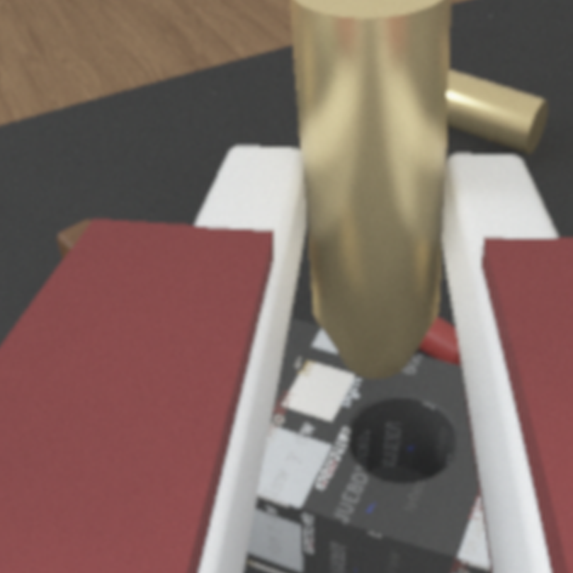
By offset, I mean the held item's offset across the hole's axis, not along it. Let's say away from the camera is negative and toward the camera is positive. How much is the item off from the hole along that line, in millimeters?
+1.7 mm
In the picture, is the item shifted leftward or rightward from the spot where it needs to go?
It's shifted leftward.
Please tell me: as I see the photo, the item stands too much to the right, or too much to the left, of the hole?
Too much to the left
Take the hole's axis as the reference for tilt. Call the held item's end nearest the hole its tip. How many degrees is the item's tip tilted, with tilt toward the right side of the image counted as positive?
3°
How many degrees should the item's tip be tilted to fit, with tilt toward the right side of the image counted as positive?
-3°
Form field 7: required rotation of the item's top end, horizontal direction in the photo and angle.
Right, 3°
